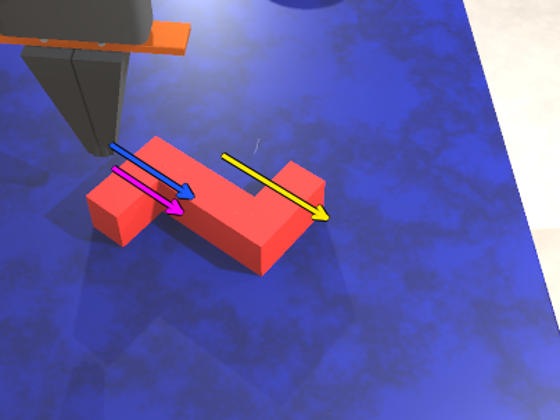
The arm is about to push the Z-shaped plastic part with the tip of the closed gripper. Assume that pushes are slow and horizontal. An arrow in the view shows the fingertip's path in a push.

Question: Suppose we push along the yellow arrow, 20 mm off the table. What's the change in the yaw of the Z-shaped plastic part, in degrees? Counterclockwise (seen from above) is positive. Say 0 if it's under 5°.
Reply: -23
